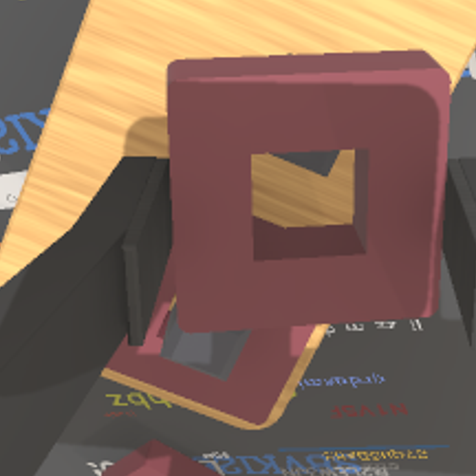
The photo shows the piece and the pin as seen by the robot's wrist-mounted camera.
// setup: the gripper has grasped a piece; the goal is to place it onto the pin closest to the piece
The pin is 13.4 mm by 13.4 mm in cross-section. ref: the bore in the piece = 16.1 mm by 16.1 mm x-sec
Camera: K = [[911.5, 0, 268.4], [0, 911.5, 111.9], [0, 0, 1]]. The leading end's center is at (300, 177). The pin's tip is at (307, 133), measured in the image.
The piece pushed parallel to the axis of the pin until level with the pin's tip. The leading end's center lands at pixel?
(301, 137)
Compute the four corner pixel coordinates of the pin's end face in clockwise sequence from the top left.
(292, 97), (345, 119), (321, 168), (269, 146)
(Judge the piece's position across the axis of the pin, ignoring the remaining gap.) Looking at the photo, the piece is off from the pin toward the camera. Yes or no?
No
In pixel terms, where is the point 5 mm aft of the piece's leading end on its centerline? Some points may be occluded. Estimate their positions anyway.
(305, 191)
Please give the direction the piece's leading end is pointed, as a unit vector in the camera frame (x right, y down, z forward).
[-0.11, -0.32, 0.94]
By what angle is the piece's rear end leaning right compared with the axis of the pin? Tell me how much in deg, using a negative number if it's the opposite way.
8
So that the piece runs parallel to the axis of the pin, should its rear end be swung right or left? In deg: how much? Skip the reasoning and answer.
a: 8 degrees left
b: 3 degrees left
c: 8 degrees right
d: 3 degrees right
a
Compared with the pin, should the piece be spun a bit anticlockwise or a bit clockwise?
clockwise
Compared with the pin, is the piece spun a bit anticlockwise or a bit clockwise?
anticlockwise
